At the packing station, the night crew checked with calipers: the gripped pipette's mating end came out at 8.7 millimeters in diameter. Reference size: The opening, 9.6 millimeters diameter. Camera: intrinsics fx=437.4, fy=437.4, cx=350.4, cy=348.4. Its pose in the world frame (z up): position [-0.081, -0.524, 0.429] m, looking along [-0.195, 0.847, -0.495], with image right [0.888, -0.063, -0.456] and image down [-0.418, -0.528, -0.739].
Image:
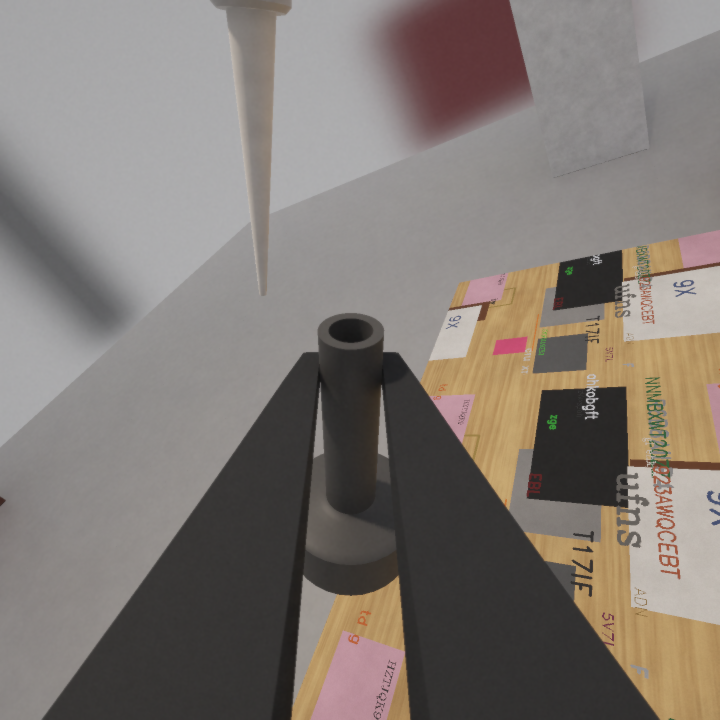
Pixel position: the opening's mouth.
(350, 330)

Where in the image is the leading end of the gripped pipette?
(263, 294)

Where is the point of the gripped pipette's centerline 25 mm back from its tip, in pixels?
(258, 187)

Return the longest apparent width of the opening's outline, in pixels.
45 px

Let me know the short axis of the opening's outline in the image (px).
24 px

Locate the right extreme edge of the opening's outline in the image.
(373, 328)

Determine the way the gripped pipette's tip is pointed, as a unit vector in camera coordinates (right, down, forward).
[-0.07, 0.84, 0.54]

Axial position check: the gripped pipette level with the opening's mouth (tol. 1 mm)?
yes

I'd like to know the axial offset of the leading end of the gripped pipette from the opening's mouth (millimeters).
0.2 mm

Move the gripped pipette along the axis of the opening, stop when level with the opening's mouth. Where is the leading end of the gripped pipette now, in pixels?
(263, 295)

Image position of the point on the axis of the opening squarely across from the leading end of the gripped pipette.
(350, 329)

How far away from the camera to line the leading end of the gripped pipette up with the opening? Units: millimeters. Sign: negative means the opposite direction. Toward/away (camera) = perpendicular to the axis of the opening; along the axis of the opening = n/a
-18.0

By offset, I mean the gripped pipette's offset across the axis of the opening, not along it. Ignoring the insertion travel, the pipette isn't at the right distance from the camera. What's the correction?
Bring it closer to the camera.

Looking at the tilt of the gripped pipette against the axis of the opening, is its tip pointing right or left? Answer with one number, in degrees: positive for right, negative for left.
-4

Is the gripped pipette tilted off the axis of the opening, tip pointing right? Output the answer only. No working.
no

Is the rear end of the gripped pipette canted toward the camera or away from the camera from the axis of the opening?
away

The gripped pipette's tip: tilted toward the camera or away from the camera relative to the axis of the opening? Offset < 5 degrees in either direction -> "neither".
neither

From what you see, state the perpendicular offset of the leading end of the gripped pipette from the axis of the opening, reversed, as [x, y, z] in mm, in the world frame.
[17.6, -16.8, -10.1]

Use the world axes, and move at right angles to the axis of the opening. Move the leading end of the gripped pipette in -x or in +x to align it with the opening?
+x

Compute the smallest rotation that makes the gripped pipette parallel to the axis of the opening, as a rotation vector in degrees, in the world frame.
[2, -4, -1]

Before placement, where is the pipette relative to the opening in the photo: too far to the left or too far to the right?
It's too far to the left.

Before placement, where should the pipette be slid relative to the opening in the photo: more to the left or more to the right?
It should be slid more to the right.
